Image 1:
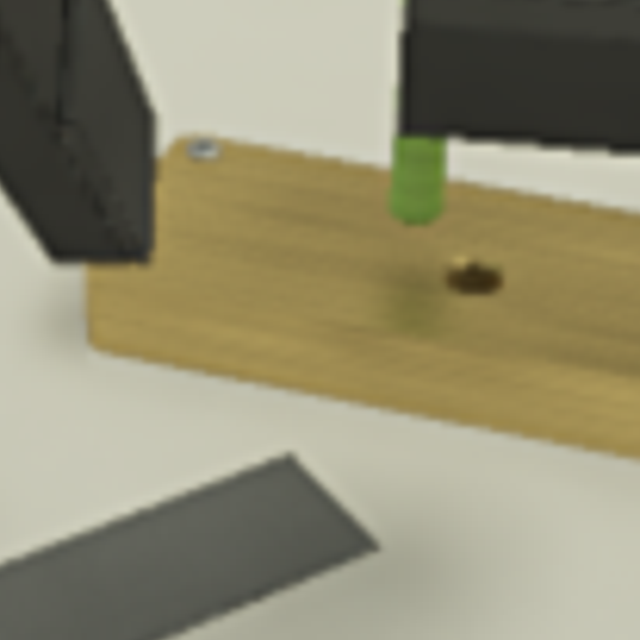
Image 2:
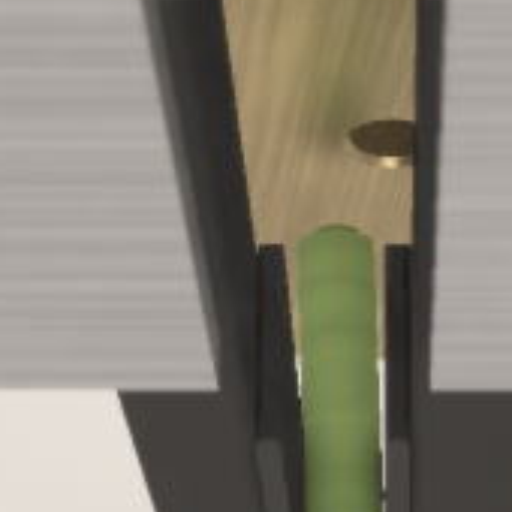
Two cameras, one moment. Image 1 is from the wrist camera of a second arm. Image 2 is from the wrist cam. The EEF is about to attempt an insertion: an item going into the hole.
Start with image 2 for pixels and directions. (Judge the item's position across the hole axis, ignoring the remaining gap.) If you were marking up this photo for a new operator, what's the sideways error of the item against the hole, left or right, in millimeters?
Left, 5 mm

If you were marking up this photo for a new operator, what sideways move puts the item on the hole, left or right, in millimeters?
Right, 5 mm

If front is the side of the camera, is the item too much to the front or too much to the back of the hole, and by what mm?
Too much to the back, 8 mm.

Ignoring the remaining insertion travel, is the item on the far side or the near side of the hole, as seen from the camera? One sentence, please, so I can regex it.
It is on the far side.
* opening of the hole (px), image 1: (474, 276)
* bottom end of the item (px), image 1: (415, 215)
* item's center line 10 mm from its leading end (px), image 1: (420, 149)
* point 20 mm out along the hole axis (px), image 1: (484, 139)
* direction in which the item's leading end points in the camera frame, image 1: [-0.07, 0.82, 0.57]
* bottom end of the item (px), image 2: (335, 236)
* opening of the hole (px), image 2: (392, 144)
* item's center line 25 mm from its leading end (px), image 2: (343, 492)
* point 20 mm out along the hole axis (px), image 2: (394, 353)
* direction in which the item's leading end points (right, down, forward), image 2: [-0.04, -0.95, 0.30]
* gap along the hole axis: 5 mm
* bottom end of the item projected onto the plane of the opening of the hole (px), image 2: (335, 188)
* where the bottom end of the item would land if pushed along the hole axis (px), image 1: (413, 247)
